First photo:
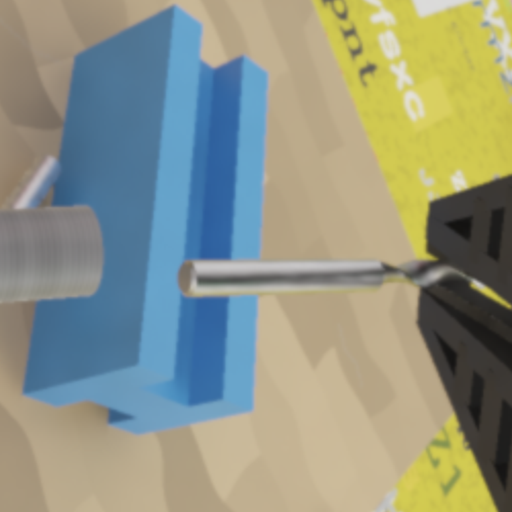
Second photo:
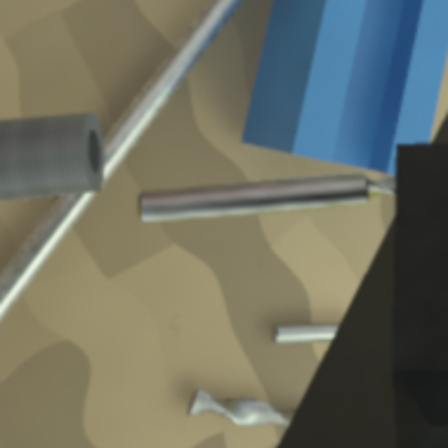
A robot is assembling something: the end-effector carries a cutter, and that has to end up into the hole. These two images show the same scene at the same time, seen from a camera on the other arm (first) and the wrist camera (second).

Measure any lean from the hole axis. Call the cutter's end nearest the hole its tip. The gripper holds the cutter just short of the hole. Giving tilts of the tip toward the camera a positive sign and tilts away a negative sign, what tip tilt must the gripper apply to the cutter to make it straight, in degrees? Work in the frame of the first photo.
-5°

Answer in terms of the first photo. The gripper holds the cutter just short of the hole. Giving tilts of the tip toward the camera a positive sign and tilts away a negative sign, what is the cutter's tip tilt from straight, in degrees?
+5°

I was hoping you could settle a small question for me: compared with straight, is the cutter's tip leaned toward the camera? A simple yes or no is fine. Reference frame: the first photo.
Yes

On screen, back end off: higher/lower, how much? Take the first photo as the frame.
Lower, 3°

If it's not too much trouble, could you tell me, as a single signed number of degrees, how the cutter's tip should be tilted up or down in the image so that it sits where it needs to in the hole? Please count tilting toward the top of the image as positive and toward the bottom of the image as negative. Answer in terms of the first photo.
-3°

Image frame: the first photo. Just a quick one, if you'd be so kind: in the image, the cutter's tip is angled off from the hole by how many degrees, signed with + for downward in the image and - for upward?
-3°

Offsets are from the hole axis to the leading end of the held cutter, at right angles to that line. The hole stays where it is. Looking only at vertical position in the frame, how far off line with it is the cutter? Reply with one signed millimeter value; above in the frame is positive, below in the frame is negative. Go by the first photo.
-3.6 mm

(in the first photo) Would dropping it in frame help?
No

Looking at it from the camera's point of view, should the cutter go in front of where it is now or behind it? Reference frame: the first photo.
behind
